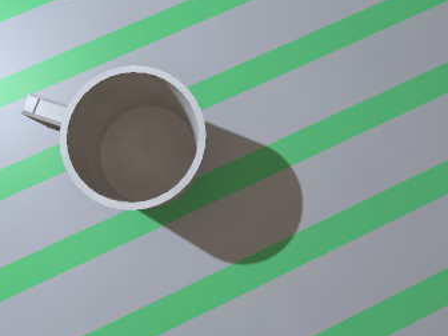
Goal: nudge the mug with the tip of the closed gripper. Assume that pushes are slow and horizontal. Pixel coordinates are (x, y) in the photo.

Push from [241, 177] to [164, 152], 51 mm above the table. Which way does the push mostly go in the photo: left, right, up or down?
left

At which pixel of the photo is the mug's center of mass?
[133, 144]

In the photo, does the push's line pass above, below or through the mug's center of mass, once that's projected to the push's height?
Through it

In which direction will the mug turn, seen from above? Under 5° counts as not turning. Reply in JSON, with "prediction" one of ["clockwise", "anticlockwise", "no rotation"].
{"prediction": "no rotation"}
